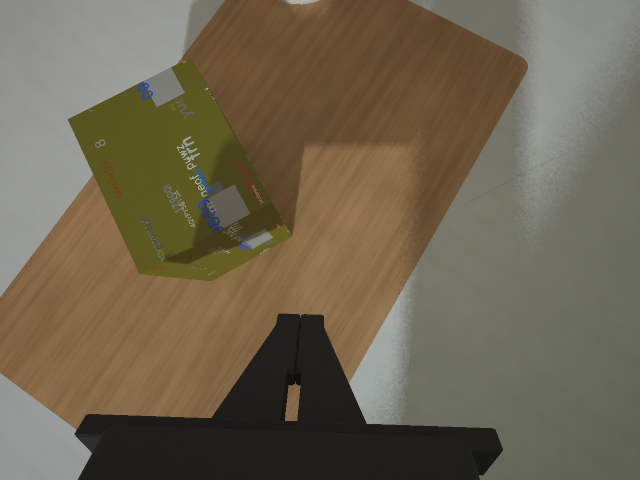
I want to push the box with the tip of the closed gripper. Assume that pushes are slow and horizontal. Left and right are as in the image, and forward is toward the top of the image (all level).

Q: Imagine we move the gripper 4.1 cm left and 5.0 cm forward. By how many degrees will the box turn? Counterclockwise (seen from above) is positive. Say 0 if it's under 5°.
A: 0

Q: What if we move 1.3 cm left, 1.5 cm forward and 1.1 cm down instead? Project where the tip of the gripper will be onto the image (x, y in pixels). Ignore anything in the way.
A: (275, 283)

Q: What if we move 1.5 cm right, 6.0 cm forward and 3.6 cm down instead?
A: (335, 201)

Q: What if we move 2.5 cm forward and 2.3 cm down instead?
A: (305, 263)

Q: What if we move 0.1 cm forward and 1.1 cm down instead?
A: (302, 316)

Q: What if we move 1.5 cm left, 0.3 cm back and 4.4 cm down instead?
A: (280, 317)

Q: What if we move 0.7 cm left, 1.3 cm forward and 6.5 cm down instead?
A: (297, 289)

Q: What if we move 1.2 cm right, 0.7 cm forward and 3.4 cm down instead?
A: (329, 300)

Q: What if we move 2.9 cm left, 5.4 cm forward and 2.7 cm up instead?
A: (213, 168)
